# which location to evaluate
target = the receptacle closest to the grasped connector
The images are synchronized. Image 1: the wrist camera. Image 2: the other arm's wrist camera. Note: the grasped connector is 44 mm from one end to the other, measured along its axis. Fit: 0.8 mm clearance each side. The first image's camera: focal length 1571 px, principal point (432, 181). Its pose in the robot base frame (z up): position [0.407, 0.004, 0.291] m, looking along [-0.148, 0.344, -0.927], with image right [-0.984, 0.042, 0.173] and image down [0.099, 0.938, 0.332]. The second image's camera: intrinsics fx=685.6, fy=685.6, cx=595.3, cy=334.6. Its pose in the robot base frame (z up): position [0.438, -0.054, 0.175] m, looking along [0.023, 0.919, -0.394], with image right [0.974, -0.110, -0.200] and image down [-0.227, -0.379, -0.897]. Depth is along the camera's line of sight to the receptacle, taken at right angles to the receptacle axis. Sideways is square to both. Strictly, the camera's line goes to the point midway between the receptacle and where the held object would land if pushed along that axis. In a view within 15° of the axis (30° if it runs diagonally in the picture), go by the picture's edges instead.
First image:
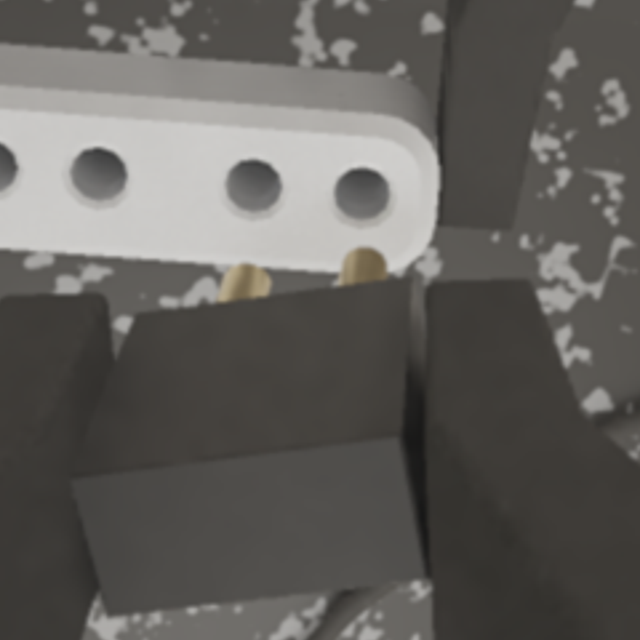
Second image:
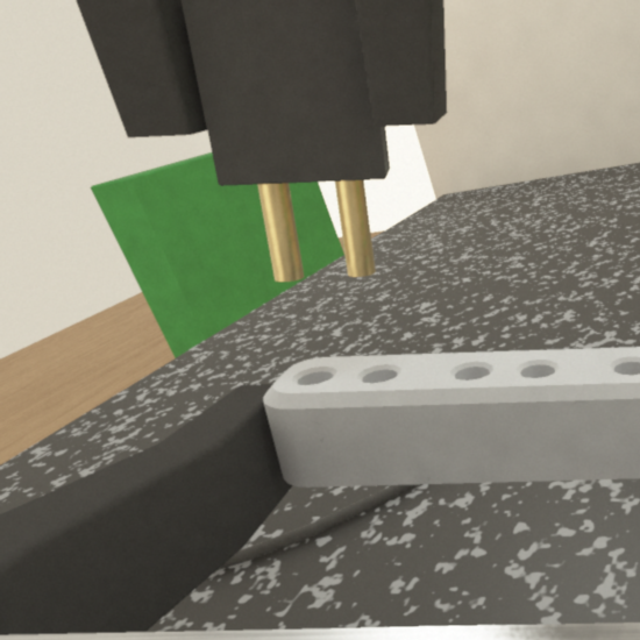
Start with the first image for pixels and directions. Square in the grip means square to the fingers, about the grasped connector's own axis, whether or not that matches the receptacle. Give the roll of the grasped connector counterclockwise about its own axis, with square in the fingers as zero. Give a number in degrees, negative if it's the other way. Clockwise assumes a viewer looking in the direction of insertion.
7
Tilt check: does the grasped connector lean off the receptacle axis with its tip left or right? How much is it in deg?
right, 2 degrees
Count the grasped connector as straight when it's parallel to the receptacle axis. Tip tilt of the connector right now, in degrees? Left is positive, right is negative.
-2°
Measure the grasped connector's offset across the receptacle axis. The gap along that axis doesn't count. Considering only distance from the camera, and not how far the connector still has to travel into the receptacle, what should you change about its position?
Move it closer to the camera
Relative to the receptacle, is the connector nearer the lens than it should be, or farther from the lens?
Farther
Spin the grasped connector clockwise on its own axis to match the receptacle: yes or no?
yes
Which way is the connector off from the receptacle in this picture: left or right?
right
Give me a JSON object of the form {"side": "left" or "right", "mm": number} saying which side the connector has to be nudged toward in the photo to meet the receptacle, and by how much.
{"side": "left", "mm": 1}
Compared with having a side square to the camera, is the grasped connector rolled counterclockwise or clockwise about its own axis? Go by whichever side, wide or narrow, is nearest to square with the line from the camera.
counterclockwise
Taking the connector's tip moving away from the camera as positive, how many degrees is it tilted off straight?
-2°
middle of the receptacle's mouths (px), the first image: (307, 191)
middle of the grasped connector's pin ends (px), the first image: (305, 275)
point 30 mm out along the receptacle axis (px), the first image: (288, 305)
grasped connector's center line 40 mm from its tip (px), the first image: (255, 502)
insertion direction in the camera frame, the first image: [-0.01, -0.34, 0.94]
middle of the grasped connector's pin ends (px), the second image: (326, 275)
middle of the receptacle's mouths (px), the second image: (346, 374)
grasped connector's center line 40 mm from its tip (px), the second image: (287, 26)
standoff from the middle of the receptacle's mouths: 18 mm
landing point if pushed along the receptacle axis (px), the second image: (345, 369)
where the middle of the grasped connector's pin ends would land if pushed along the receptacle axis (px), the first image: (315, 209)
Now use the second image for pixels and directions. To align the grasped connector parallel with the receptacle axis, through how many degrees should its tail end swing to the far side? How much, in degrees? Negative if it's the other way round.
-1
